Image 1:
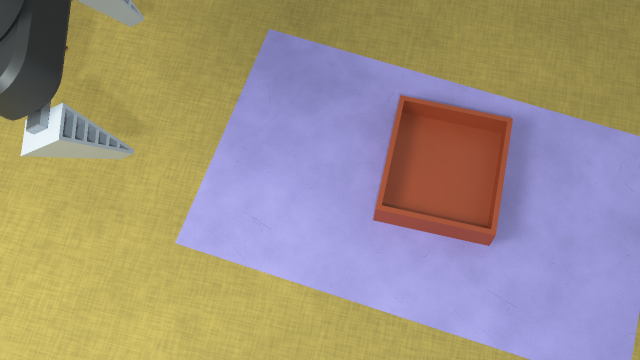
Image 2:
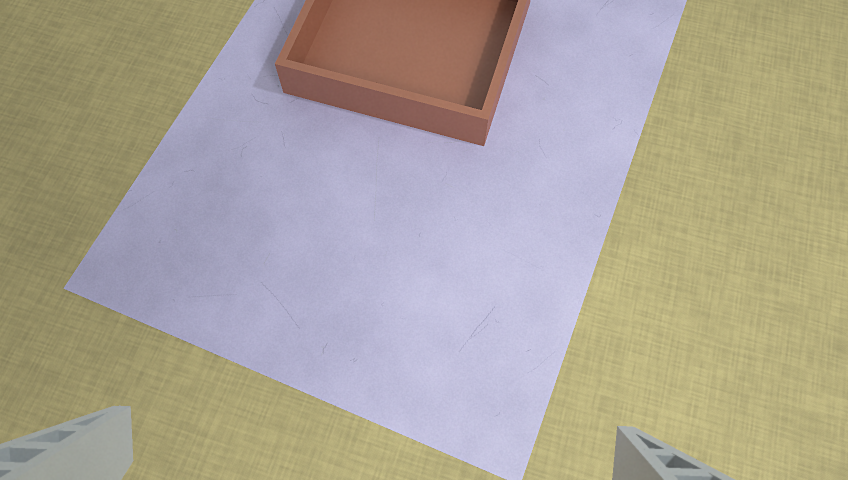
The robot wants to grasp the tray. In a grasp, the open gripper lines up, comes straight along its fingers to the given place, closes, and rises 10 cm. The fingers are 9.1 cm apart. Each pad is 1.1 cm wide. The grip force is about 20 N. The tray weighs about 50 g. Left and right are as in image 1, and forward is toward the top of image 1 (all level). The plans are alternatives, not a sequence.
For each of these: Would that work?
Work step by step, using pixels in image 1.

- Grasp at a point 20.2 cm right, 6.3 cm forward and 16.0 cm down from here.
Open fingertips: (417, 78) and (426, 175)
Their height above the table: -1.2 cm
Way in: a finger hits the tray at (392, 157).
Answer: No.

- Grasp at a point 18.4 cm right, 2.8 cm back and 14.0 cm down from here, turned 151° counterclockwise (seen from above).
Open fingertips: (382, 268) and (432, 170)
Their height above the table: 0.8 cm
Way in: clear.
The fingers overlap it by 2.1 cm from their tips.
Width at the pads: 0.9 cm
Once gripped, the pads press on it head-on.
Weight: about 50 g
Center of mass: (443, 171)
The pads can hold that.
Answer: Yes.
